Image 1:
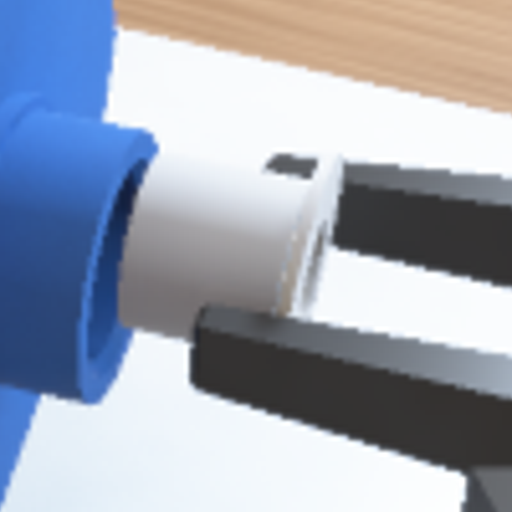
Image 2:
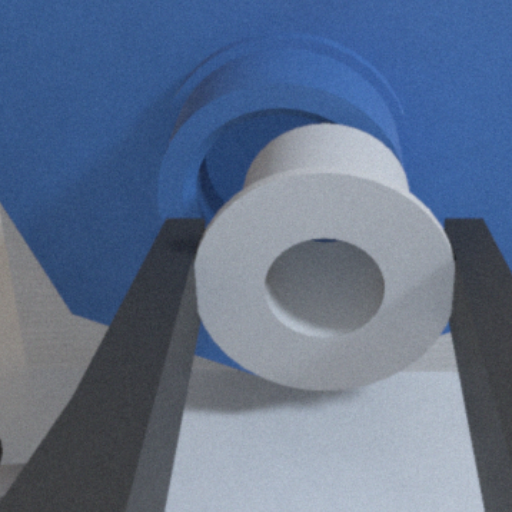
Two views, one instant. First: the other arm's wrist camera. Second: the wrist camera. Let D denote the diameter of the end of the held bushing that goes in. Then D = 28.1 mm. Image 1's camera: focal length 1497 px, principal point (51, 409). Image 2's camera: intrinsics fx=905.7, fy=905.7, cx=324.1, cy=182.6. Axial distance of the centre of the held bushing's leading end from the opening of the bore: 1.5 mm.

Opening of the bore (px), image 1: (122, 269)
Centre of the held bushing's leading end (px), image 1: (145, 239)
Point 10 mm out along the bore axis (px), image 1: (185, 282)
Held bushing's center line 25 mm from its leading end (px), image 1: (302, 274)
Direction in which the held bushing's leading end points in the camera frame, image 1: [-0.94, -0.24, 0.23]
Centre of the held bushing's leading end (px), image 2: (325, 199)
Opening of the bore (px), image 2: (282, 200)
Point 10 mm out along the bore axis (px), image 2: (279, 229)
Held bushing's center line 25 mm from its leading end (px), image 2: (324, 284)
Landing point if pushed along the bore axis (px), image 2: (325, 195)
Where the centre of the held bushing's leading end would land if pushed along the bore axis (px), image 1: (136, 237)

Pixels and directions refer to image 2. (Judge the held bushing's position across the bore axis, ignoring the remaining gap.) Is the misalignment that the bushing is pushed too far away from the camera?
No

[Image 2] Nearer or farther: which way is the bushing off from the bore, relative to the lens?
Nearer

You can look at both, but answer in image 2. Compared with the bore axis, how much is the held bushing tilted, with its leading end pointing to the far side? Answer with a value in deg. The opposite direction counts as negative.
-1
